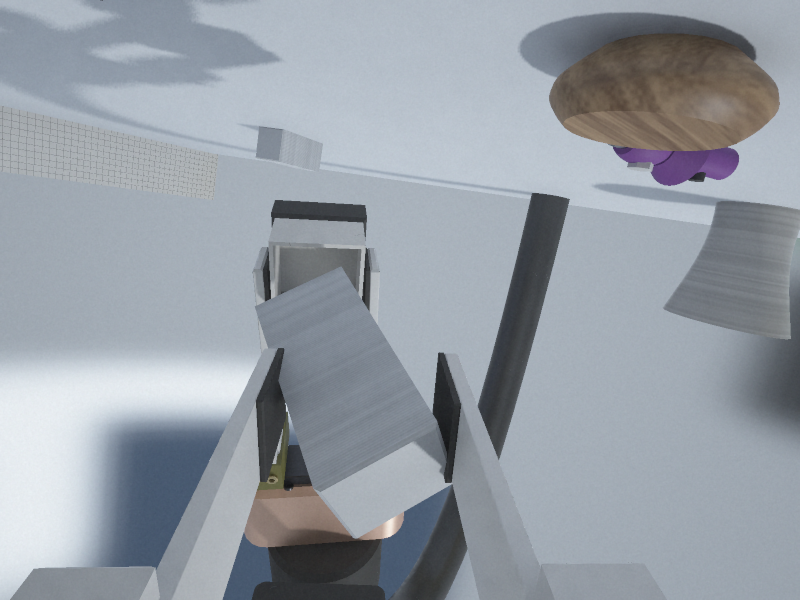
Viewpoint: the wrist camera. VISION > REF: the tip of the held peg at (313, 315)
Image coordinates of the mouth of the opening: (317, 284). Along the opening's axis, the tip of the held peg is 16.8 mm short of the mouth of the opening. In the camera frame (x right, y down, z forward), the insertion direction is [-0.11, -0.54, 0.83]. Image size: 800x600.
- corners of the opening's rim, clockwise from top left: (272, 245), (361, 249), (356, 319), (276, 318)
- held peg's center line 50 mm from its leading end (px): (367, 431)
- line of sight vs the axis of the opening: 31°
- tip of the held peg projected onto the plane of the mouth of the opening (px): (315, 289)
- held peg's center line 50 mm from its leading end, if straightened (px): (305, 433)

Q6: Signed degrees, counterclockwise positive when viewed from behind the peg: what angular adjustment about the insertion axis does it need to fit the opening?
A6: -21

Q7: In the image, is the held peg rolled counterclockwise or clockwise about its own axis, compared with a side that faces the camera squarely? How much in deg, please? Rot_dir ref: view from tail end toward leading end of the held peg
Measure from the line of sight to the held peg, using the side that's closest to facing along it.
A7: counterclockwise, 1°

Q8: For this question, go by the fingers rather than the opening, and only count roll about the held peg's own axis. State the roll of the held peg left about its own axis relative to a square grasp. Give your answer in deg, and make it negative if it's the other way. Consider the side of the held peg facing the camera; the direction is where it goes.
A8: 18

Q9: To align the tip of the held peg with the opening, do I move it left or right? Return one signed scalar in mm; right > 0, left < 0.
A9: 0.4

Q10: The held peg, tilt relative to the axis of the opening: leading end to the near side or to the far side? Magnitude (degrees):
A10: near side, 2°

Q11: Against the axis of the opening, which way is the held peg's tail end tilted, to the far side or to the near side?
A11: far side
